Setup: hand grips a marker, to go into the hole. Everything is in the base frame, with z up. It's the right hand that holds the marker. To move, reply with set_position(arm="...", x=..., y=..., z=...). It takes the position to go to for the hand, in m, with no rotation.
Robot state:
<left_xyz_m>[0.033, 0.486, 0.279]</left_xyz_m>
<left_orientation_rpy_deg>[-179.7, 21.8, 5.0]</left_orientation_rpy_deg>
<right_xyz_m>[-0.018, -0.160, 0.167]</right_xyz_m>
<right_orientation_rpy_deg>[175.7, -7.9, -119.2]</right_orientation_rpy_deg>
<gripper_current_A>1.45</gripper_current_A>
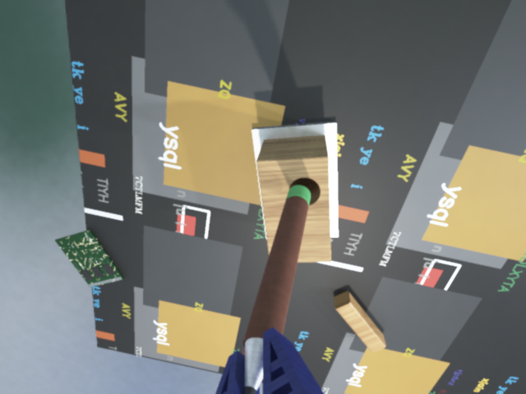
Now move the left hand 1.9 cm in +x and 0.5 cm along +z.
set_position(arm="left", x=0.052, y=0.486, z=0.284)
